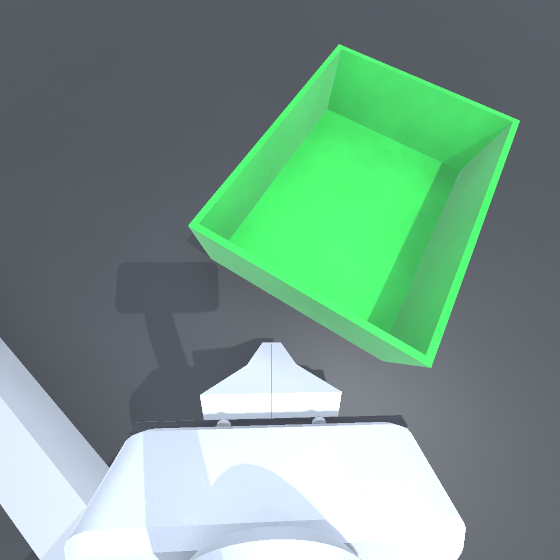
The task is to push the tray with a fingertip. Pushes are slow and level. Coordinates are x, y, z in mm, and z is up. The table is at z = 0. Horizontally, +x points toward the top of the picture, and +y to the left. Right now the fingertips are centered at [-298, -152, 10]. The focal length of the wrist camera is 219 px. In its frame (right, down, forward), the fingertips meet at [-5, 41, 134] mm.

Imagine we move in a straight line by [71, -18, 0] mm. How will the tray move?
It slides, and turns clockwise by about 10° (seen from above).

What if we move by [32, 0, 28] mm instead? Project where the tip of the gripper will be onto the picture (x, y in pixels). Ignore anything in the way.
[272, 285]

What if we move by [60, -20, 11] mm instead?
[304, 249]
